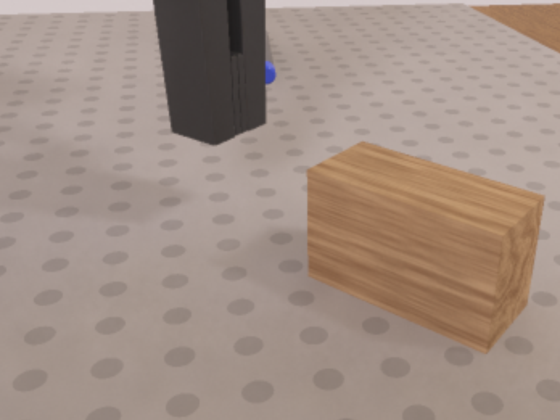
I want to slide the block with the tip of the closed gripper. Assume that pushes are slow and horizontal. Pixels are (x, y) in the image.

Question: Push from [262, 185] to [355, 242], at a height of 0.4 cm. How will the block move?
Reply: It slides along with almost no turn.
